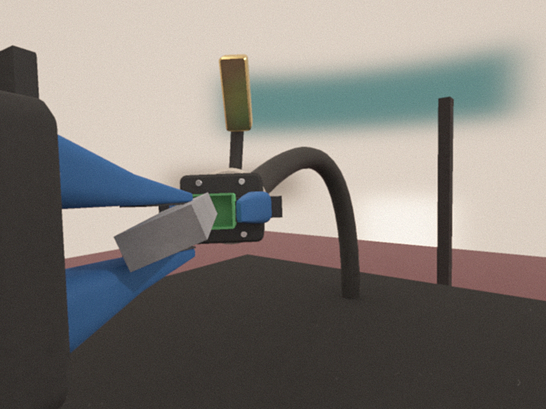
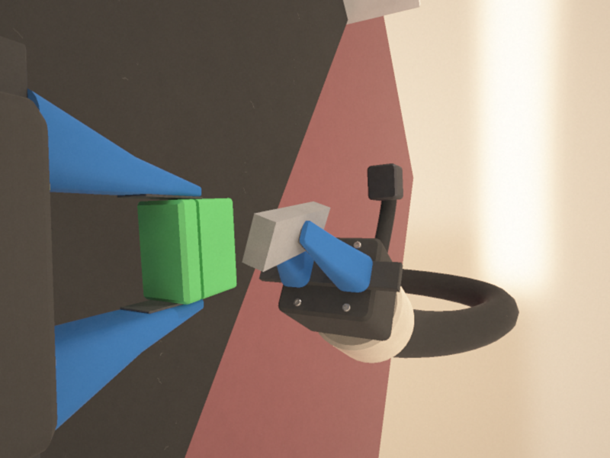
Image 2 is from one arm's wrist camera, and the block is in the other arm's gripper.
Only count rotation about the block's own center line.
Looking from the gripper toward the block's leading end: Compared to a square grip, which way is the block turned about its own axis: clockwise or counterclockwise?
Counterclockwise
